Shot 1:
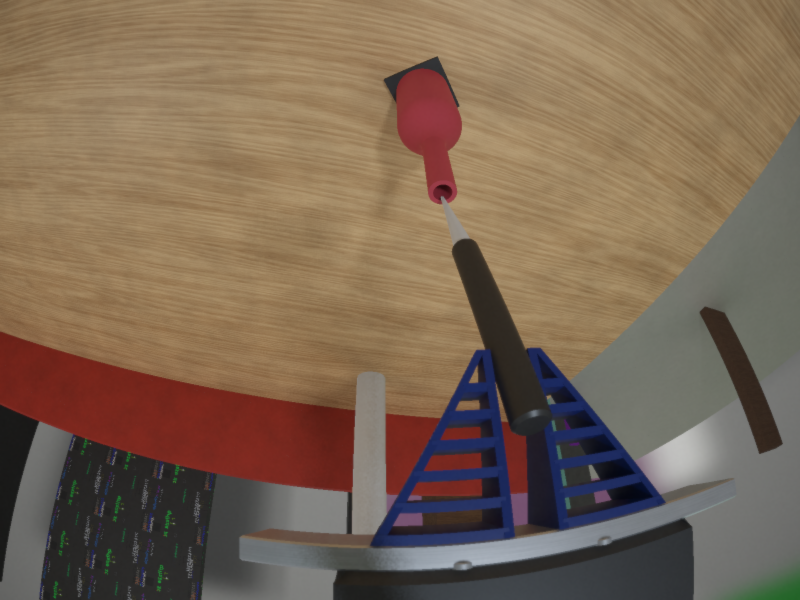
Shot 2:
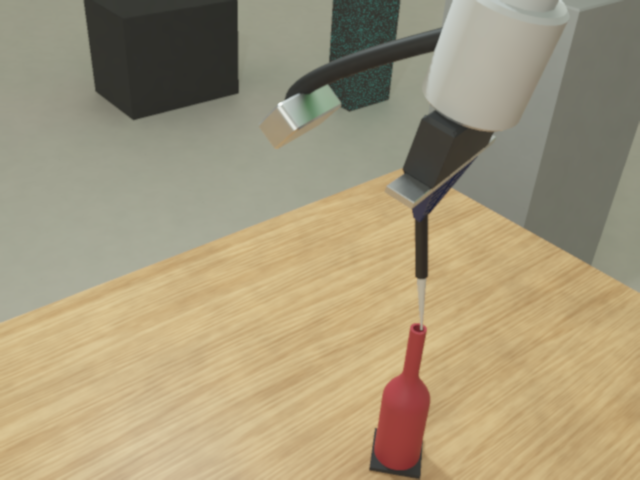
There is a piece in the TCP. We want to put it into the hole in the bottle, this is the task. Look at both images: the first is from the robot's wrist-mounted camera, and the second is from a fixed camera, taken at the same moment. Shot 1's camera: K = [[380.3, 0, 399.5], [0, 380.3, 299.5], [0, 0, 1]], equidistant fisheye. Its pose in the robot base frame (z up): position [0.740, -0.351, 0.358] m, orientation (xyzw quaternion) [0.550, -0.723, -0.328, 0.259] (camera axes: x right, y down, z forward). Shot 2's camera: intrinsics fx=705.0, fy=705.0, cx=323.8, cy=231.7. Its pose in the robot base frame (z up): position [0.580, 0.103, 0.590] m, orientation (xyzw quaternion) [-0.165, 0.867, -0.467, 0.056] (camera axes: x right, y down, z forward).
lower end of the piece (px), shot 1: [442, 197]
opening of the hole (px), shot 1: [442, 192]
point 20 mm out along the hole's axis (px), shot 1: [447, 216]
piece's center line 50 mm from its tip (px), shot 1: [464, 249]
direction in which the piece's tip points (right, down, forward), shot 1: [-0.08, -0.62, 0.78]
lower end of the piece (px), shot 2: [421, 329]
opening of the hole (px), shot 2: [418, 328]
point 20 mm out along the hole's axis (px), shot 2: [421, 310]
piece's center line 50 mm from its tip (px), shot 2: [421, 276]
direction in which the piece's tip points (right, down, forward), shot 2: [0.06, 0.91, 0.42]
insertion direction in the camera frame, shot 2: [-0.06, 0.83, 0.56]
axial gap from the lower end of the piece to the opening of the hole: 0.3 mm
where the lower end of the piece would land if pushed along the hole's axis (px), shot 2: [421, 329]
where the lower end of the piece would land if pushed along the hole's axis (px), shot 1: [442, 197]
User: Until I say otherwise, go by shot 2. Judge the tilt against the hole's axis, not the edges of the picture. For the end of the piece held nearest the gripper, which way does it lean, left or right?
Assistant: left
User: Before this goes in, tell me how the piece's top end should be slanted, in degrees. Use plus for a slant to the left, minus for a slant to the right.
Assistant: -9°
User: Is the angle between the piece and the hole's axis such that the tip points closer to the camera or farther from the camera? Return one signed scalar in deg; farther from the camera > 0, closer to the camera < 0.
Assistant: -8
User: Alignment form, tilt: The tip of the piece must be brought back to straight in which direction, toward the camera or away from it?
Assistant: The tip must be brought back 8° away from the camera.
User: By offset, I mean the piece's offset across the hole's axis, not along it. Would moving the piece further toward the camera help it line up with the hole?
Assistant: No
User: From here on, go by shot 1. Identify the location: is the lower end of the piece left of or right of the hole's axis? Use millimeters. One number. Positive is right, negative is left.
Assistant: -0.7
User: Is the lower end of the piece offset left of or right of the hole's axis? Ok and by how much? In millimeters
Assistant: left, 0.7 mm
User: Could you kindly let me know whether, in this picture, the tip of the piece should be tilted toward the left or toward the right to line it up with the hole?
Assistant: The tip should be tilted toward the right.
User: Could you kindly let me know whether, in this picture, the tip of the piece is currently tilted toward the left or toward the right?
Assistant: The tip is tilted toward the left.
